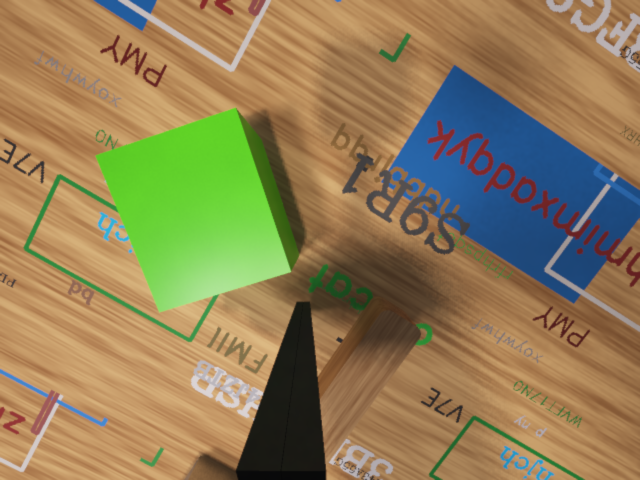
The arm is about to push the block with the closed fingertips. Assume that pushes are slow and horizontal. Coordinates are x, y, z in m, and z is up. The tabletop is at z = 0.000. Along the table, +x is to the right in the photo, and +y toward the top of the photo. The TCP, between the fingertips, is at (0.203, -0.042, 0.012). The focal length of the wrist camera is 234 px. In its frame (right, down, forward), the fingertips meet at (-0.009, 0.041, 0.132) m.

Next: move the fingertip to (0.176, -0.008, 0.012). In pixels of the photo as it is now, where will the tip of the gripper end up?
(254, 253)

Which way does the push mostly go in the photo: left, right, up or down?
up

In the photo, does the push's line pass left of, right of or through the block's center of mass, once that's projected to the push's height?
Through it

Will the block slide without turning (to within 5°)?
Yes.

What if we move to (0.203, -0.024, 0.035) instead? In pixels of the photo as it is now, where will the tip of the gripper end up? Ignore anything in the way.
(300, 296)

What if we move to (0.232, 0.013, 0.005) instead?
(354, 214)

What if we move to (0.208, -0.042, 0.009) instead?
(312, 310)

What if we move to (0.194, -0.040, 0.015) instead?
(287, 310)
